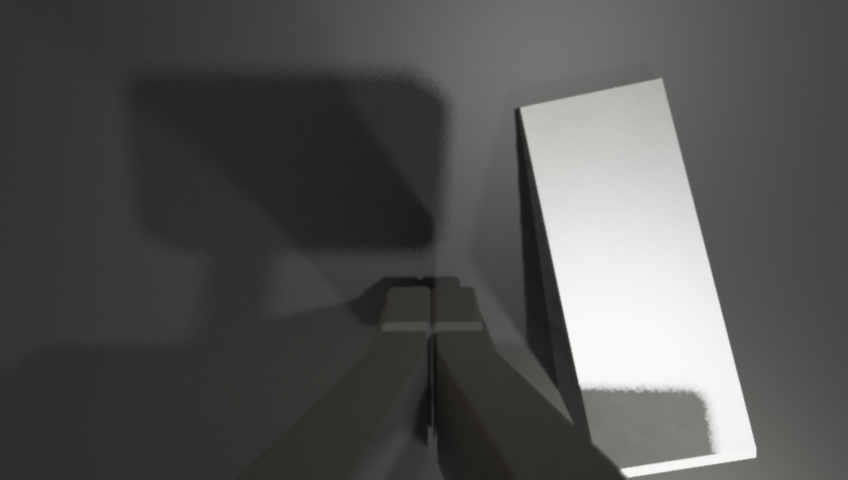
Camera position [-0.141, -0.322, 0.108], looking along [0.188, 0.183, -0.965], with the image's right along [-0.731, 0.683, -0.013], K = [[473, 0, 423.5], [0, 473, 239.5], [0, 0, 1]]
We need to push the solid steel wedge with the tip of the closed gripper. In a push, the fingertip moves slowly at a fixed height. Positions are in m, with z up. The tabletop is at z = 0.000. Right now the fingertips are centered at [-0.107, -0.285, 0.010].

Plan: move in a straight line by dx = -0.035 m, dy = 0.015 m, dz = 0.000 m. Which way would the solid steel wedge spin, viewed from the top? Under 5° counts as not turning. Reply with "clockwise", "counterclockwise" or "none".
clockwise

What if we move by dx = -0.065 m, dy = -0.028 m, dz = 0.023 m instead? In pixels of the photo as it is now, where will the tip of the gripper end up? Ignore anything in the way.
[633, 2]
